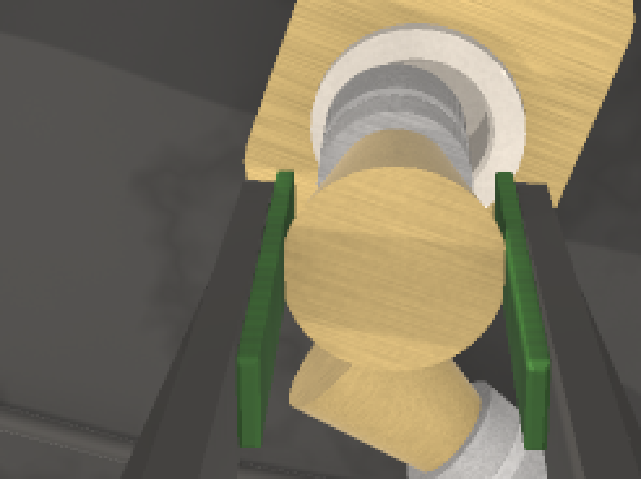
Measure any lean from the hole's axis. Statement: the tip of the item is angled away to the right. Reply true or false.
false
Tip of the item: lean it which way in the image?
Right
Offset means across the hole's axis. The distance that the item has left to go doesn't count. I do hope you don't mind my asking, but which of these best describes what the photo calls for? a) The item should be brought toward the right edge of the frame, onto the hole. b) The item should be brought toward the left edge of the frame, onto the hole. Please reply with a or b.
a
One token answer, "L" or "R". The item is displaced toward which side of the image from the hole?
L
